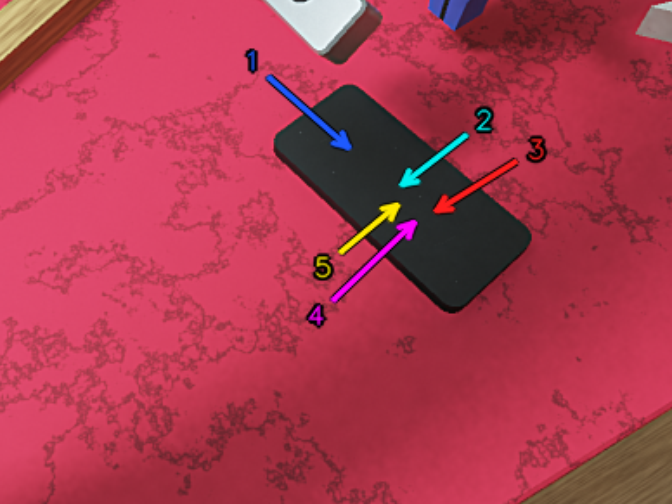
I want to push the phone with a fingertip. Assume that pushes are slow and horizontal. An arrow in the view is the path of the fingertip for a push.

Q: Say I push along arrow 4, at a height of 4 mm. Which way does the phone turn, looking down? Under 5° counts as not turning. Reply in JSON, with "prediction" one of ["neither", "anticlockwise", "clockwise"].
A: {"prediction": "anticlockwise"}
